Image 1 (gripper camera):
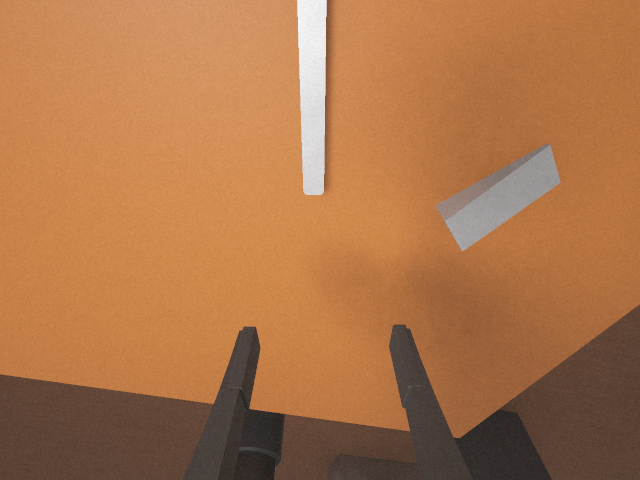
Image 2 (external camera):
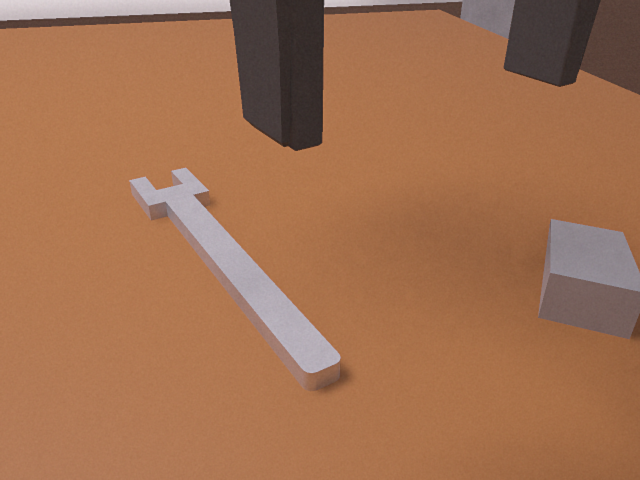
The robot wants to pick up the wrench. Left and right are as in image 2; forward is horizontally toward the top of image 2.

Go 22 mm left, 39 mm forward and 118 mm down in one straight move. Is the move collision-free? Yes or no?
No
